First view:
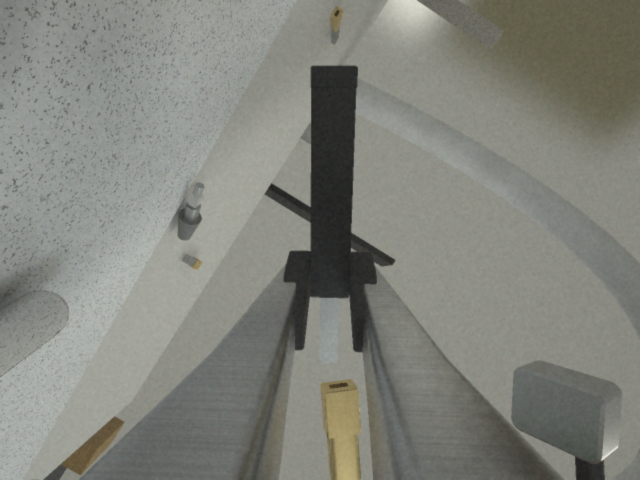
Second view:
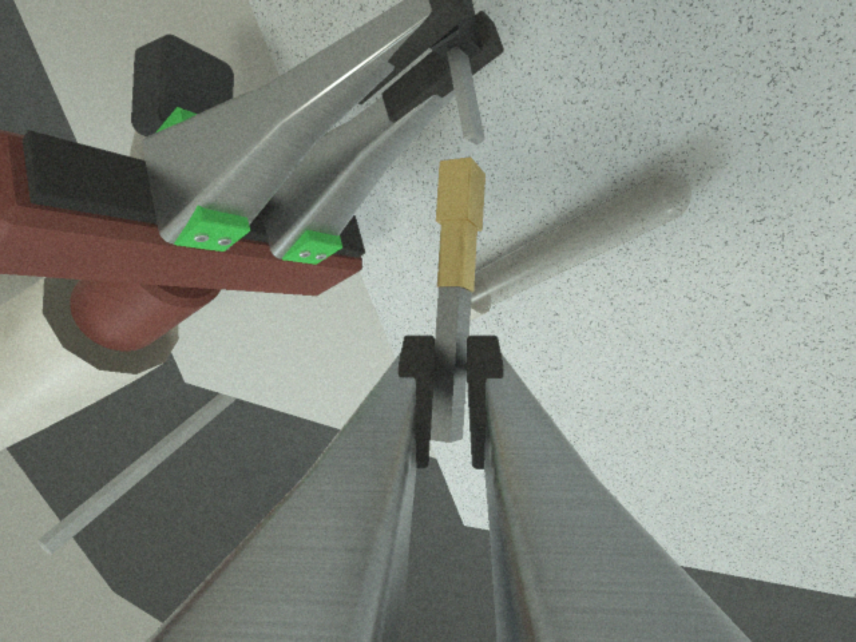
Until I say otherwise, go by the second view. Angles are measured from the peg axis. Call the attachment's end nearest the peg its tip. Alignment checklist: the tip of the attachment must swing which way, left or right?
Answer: left
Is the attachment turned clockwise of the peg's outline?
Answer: Yes.
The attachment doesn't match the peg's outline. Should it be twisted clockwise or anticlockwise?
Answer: anticlockwise
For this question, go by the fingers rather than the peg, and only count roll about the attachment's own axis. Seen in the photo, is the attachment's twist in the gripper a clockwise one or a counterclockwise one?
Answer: It's a counterclockwise twist.
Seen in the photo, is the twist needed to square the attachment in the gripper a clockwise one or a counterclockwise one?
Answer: It's a clockwise twist.
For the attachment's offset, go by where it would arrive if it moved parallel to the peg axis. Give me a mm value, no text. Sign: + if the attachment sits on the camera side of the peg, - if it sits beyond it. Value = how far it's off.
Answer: 2
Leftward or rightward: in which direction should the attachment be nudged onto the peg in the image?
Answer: Rightward
